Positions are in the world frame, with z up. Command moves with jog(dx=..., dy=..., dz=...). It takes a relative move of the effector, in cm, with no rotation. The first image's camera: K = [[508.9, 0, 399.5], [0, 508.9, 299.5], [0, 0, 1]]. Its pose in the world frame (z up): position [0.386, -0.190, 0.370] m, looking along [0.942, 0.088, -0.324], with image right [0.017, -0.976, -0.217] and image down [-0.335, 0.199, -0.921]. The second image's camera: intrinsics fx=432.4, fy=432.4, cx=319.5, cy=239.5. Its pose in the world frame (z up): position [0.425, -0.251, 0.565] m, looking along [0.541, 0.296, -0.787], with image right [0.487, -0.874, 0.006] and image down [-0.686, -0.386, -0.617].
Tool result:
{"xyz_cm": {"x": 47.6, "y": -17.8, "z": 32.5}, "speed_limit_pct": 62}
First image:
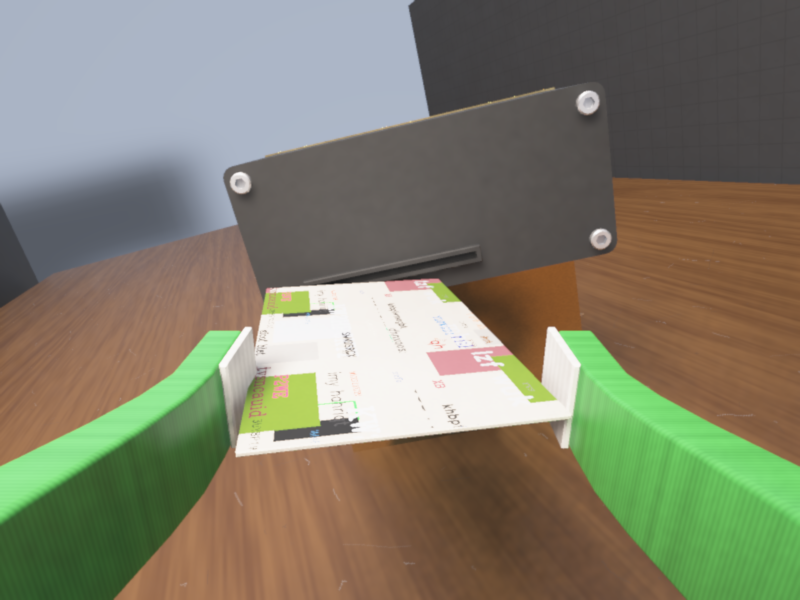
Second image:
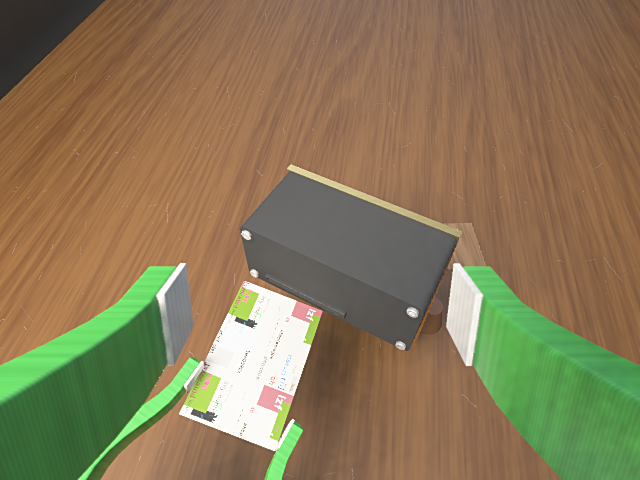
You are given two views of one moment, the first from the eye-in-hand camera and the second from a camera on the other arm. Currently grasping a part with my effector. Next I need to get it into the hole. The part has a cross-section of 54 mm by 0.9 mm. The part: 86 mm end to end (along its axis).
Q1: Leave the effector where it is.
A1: jog(dx=0.0, dy=0.0, dz=0.0)

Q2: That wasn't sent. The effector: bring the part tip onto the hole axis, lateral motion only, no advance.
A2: jog(dx=0.0, dy=-1.2, dz=0.0)
